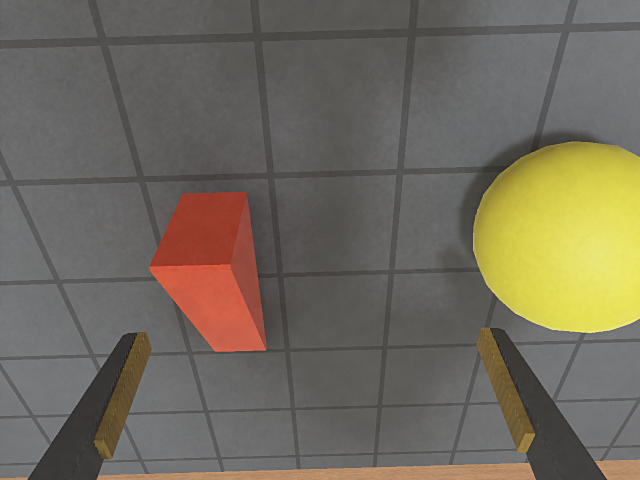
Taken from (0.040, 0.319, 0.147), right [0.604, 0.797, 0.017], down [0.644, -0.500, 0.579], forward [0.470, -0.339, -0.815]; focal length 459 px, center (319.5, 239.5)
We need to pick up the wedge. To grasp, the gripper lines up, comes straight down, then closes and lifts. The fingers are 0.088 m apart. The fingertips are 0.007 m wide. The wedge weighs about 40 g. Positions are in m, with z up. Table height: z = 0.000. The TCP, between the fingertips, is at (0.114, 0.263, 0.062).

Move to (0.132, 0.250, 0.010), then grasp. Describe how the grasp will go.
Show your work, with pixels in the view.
Open fingertips: (201, 279) and (427, 276)
Their height above the table: 0.010 m
Way in: a finger hits the wedge at (185, 306).
Answer: A finger hits the wedge on the way in.
